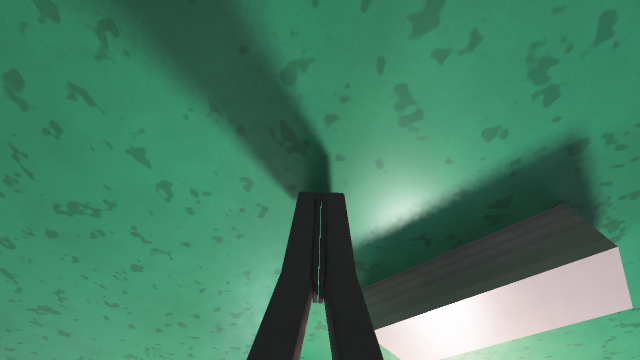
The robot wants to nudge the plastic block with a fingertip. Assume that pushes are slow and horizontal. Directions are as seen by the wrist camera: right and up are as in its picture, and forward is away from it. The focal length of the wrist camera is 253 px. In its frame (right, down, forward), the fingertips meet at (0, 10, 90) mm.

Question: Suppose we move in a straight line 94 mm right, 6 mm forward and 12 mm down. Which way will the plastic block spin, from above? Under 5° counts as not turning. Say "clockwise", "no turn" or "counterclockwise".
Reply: clockwise

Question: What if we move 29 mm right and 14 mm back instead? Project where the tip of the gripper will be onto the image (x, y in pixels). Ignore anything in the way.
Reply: (417, 213)
